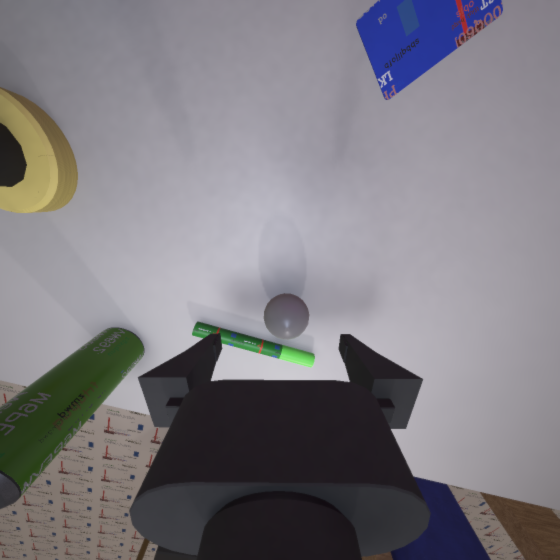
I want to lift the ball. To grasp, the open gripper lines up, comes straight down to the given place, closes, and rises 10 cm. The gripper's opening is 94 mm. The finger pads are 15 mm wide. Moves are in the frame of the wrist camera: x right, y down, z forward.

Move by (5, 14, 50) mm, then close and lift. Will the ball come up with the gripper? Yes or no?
No
